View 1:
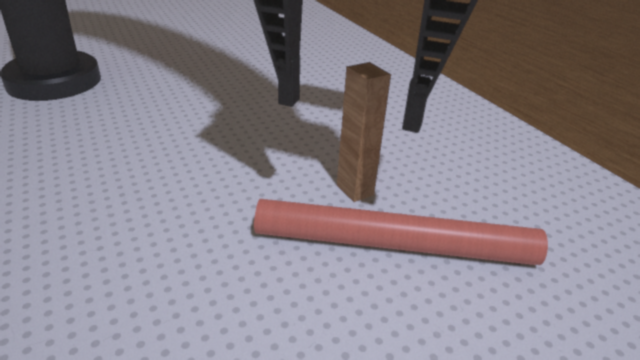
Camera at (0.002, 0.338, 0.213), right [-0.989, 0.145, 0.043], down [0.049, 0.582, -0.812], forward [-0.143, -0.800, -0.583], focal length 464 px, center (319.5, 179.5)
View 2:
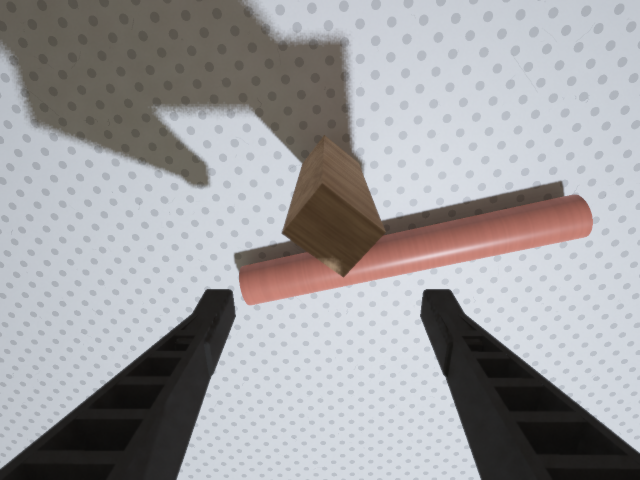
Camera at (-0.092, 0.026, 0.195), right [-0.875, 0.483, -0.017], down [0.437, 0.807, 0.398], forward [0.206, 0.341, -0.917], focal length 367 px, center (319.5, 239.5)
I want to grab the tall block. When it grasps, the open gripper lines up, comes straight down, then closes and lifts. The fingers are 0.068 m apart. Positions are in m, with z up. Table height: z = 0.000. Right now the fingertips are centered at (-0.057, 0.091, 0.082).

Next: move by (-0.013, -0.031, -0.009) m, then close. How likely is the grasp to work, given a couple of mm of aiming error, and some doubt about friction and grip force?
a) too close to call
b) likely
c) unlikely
b
